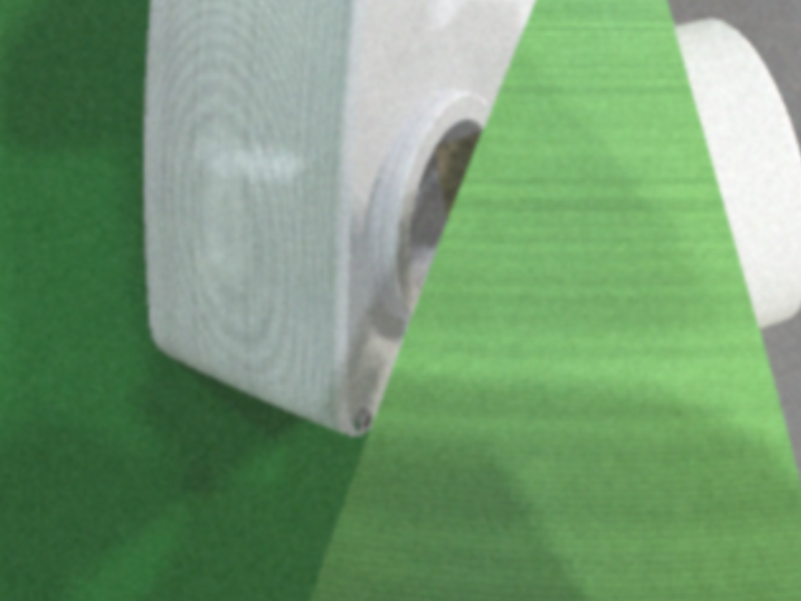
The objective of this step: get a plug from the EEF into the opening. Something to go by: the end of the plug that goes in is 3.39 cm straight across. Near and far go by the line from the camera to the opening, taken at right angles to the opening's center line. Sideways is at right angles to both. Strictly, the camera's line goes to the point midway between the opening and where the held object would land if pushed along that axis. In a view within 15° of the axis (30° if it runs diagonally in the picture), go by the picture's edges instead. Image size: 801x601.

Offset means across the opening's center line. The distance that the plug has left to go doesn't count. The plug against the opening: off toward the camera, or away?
toward the camera
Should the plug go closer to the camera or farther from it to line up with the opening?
Farther
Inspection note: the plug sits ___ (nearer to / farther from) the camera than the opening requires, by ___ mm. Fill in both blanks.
Nearer to, 29.0 mm
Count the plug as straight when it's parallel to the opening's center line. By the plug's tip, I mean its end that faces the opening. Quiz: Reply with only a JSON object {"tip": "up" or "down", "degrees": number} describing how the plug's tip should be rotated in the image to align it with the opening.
{"tip": "up", "degrees": 25}
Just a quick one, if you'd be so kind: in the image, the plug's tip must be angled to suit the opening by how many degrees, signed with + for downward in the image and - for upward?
-25°
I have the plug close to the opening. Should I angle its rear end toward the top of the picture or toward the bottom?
Bottom
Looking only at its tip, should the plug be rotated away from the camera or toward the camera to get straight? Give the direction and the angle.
Away from the camera, 20°
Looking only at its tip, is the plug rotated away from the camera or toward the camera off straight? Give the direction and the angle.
Toward the camera, 20°
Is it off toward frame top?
No
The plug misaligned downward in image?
Yes
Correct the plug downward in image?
No
